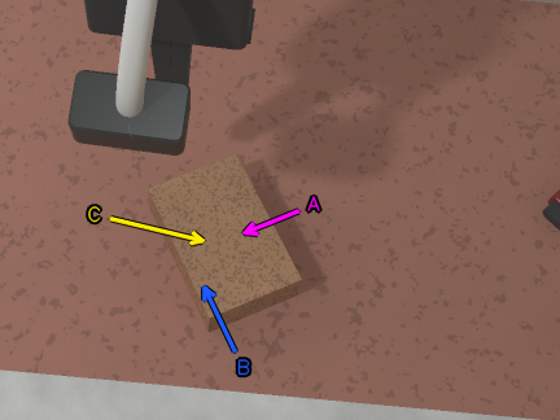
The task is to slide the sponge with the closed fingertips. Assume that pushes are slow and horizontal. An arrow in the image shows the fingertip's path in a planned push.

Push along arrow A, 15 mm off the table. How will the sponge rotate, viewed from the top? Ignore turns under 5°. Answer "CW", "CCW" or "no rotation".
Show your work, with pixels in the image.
The push goes from (297, 211) to (245, 232).
In the image, it goes mostly left.
The center of mass is at (222, 242).
The push's line passes through the center of mass.
Pushing left, through the center of mass, slides it with almost no turn.
Answer: no rotation
